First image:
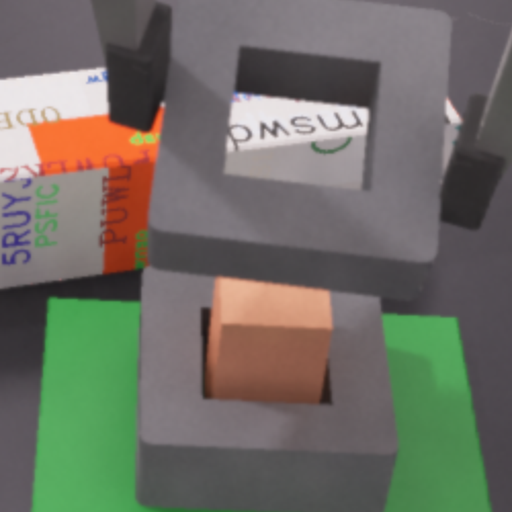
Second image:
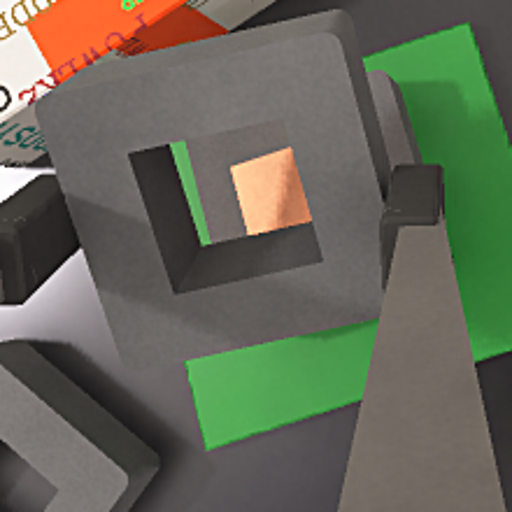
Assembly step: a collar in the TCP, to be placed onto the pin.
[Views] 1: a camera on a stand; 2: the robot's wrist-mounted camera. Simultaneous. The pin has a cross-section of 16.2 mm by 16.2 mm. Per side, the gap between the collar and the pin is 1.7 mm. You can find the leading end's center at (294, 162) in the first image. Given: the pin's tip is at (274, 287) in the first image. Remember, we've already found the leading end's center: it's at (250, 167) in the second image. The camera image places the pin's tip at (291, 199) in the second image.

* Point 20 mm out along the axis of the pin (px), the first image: (289, 185)
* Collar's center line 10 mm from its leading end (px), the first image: (301, 131)
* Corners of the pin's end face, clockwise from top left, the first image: (219, 247), (325, 253), (332, 328), (221, 323)
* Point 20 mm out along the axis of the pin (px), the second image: (253, 194)
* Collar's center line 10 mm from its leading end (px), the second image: (234, 194)
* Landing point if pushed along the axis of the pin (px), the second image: (290, 176)
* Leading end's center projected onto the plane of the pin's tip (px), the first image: (279, 271)
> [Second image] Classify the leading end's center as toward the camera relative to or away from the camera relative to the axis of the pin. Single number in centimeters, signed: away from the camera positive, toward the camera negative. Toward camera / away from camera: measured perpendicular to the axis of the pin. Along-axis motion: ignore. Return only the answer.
0.1
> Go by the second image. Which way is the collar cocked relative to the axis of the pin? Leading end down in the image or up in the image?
Up
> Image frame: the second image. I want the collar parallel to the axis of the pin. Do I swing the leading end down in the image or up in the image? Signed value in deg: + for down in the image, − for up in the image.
23.2
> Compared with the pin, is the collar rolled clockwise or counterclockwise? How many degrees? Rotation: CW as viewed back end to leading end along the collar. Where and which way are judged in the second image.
5.7° clockwise
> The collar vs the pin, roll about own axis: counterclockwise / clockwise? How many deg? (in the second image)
5.7° clockwise
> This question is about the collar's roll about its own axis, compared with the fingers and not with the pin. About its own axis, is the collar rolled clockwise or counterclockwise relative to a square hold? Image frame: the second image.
Counterclockwise
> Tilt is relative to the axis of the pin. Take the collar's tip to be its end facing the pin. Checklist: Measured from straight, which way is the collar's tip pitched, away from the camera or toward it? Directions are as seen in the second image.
The tip is pitched 11.1° away from the camera.
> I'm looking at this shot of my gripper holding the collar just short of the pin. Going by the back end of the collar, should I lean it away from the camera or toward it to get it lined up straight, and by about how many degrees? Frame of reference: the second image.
Away from the camera, 11.1°
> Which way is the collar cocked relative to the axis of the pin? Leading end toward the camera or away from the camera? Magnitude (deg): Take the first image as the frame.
25.5° away
